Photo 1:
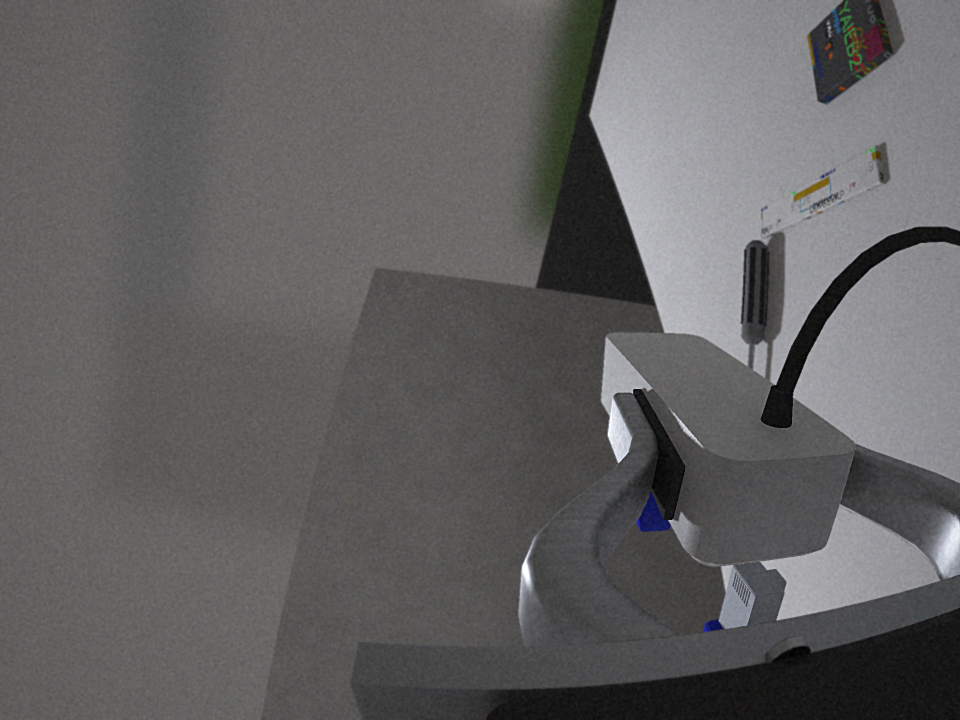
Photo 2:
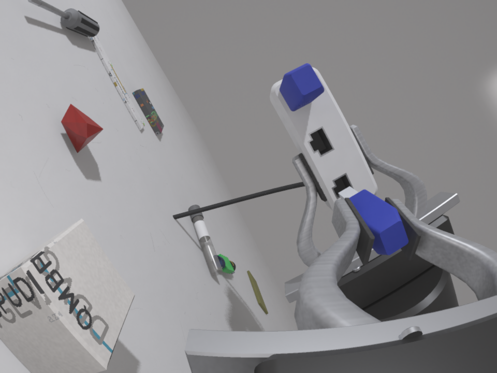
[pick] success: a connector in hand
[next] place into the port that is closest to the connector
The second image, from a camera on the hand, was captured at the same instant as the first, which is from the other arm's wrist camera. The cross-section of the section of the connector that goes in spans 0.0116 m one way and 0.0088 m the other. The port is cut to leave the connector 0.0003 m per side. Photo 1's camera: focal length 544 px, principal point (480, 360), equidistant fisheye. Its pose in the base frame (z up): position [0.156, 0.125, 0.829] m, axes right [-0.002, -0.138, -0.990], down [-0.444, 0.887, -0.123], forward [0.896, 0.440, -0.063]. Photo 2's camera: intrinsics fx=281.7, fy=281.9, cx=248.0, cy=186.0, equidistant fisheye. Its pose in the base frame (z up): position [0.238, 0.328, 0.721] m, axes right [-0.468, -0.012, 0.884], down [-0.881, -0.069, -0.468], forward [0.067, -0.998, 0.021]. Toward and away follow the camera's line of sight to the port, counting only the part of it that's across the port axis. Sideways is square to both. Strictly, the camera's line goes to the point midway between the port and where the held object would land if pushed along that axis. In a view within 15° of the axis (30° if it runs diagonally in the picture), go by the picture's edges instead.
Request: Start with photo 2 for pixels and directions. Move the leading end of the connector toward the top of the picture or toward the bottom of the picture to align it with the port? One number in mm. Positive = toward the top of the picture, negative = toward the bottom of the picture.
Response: 4.1
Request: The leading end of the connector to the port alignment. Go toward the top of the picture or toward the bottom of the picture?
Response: up
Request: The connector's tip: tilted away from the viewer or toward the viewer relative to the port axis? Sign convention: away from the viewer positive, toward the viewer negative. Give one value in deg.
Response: -3.6
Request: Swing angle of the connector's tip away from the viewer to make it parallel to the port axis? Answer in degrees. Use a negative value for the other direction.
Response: 3.6
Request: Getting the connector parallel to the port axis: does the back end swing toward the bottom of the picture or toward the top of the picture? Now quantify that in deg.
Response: up, 2.7°
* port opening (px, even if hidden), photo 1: (753, 522)
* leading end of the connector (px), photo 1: (758, 577)
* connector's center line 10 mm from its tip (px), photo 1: (747, 617)
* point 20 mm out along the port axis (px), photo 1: (729, 603)
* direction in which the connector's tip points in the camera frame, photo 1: [0.00, -0.98, -0.20]
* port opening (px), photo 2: (344, 187)
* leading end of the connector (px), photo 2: (348, 199)
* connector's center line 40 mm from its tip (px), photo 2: (383, 228)
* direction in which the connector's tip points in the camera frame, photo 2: [0.01, -0.22, 0.98]
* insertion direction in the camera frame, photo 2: [0.04, -0.15, 0.99]
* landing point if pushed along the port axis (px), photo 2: (342, 195)
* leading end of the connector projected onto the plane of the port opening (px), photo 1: (773, 529)
